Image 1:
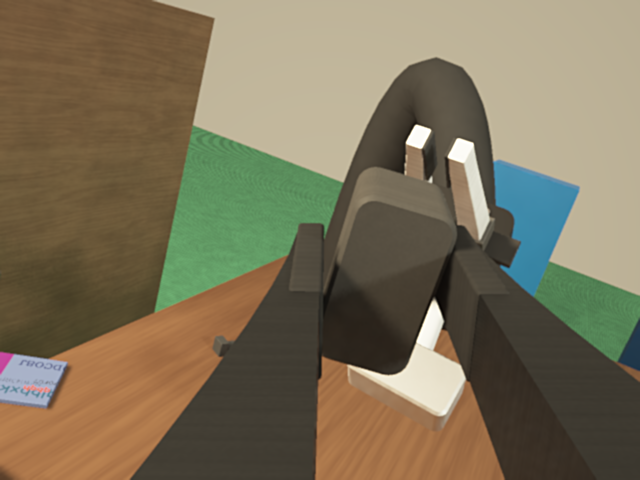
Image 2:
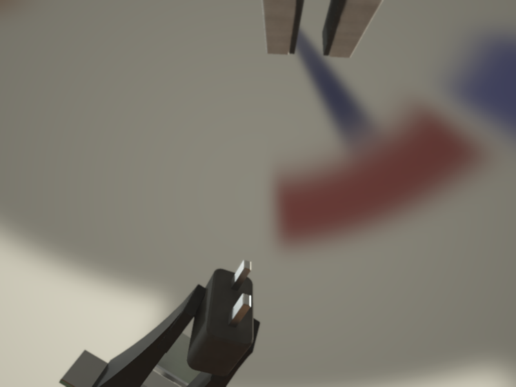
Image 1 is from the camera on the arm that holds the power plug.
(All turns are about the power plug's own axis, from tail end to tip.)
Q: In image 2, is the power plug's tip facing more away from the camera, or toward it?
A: Toward

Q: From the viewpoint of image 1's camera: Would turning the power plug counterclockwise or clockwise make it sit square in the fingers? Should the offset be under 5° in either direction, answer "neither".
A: Counterclockwise

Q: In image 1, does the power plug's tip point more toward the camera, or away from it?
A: Away
